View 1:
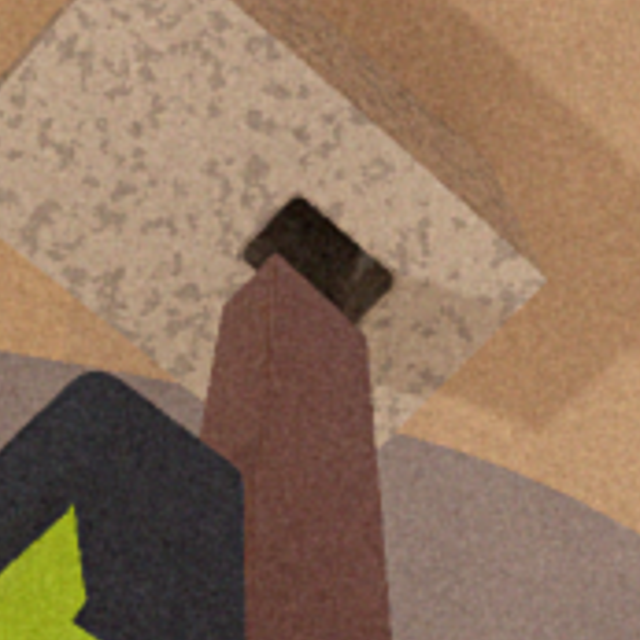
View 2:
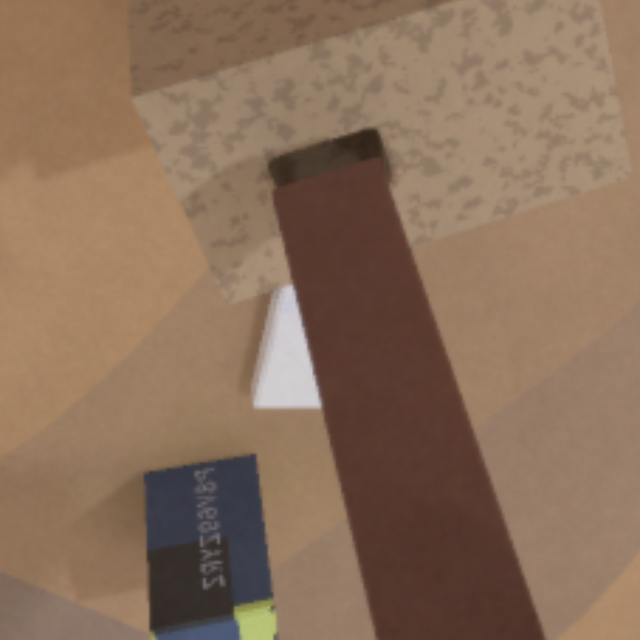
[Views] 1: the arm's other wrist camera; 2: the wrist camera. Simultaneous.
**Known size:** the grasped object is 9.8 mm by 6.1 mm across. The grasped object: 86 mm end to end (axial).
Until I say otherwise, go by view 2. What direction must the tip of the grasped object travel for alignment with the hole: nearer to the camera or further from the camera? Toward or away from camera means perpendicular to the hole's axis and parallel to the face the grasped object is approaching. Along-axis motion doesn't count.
further

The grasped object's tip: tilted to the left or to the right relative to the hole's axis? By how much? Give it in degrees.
left, 2°

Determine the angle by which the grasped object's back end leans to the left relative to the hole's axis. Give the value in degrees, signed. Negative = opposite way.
-2

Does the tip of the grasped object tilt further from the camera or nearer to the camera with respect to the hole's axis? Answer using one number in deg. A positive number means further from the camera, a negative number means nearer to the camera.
0
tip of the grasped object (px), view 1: (294, 323)
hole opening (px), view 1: (318, 269)
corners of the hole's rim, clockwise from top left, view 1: (297, 192), (399, 281), (339, 343), (237, 257)
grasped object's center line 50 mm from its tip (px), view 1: (284, 568)
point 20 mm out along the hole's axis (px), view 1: (325, 345)
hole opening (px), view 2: (332, 174)
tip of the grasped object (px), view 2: (333, 198)
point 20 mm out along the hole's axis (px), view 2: (364, 320)
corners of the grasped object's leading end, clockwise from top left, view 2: (269, 190), (379, 156), (393, 207), (287, 240)
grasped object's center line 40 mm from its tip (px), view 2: (441, 571)
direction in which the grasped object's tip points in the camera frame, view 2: [-0.30, -0.56, 0.77]
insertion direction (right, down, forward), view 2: [-0.25, -0.57, 0.78]
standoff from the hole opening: 0.7 cm
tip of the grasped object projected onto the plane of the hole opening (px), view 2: (322, 150)
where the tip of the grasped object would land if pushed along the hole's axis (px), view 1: (293, 296)

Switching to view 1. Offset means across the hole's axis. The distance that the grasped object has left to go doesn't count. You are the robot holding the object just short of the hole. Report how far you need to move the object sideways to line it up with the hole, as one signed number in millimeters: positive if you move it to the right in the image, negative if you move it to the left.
+2 mm

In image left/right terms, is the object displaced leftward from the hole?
Yes
